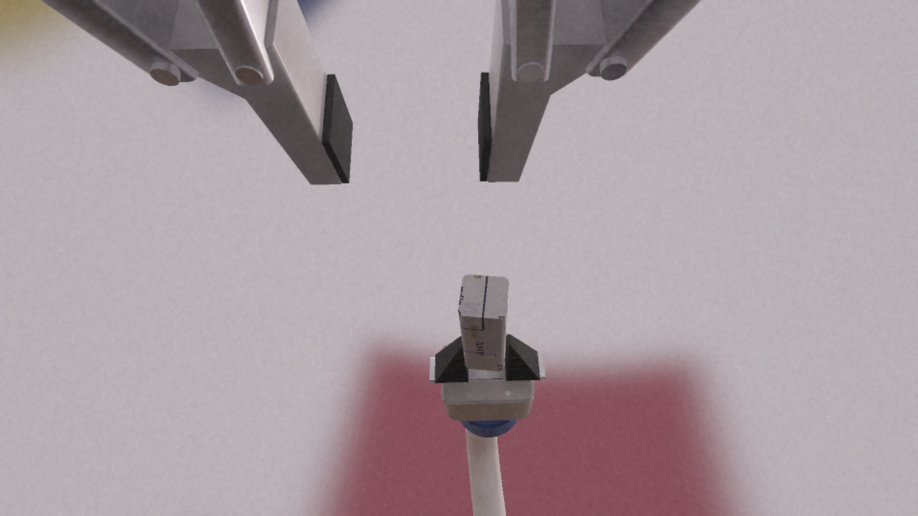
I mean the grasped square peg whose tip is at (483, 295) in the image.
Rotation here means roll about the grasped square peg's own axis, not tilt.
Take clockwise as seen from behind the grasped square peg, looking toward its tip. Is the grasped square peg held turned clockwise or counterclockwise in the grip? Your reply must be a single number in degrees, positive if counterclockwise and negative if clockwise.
+7
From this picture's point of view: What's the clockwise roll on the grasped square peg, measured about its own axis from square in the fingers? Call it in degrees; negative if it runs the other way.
+7
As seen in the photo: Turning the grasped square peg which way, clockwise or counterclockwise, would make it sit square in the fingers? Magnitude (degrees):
Counterclockwise, 7°
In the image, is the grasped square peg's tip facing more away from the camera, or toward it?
Toward
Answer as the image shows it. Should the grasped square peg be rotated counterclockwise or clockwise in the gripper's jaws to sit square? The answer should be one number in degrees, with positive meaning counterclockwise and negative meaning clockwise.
+7
